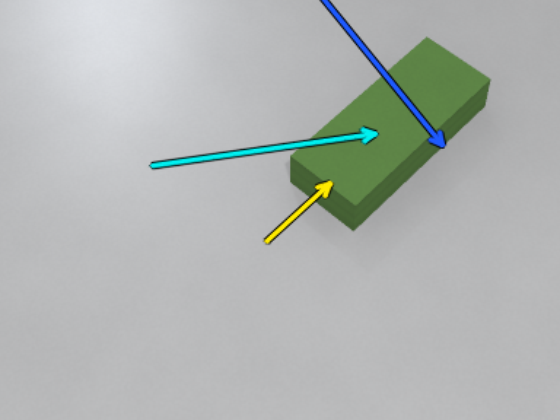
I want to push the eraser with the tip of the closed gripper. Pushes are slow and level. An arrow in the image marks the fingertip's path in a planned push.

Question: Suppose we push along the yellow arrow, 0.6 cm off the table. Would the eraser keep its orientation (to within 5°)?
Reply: Yes.
